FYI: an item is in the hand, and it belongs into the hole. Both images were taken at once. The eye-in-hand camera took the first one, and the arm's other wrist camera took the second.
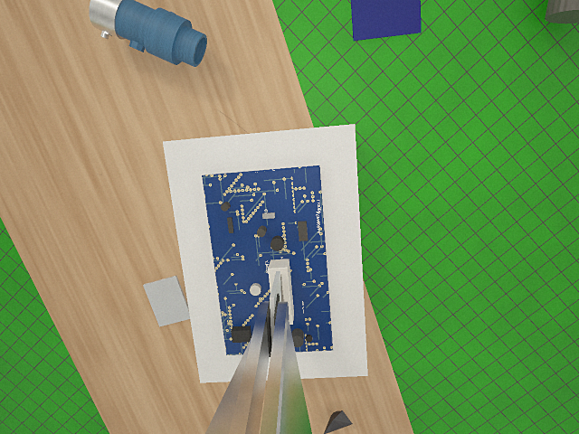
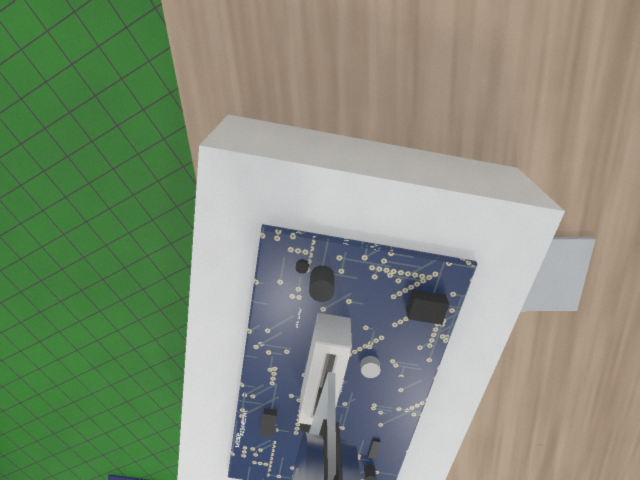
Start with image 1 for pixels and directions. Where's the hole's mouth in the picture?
[280, 297]

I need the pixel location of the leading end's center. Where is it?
[279, 293]

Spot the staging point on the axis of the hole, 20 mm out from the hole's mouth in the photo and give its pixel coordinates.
[277, 315]

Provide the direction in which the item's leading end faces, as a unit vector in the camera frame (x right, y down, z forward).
[0.06, -0.22, 0.97]

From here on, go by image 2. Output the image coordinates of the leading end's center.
[321, 402]

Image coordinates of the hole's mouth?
[323, 387]

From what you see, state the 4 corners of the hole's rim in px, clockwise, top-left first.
[326, 354], [336, 355], [320, 418], [312, 416]

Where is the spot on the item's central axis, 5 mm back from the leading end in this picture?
[321, 416]

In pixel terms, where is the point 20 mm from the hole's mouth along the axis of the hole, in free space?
[322, 444]

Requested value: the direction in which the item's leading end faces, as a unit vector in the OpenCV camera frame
[0.02, -0.44, 0.90]

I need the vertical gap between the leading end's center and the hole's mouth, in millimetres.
3 mm

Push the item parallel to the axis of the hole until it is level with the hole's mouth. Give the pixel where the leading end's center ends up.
[322, 396]

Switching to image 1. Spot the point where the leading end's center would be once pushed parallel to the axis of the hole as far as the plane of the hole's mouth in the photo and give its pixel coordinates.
[279, 291]

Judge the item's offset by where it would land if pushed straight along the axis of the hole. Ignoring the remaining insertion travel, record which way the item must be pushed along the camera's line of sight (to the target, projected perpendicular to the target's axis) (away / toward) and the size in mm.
Away, 3 mm

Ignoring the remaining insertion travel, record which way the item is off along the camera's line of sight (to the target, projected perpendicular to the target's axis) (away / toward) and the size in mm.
Toward, 3 mm

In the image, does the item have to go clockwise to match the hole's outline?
No.

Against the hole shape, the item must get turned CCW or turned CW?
CCW

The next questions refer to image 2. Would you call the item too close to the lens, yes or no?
No

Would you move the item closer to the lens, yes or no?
Yes
